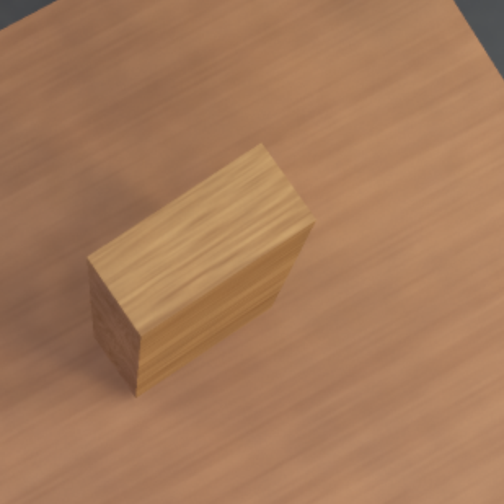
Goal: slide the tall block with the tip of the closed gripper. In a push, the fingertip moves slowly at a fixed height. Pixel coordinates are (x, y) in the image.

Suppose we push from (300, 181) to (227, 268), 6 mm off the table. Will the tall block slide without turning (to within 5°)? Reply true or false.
true
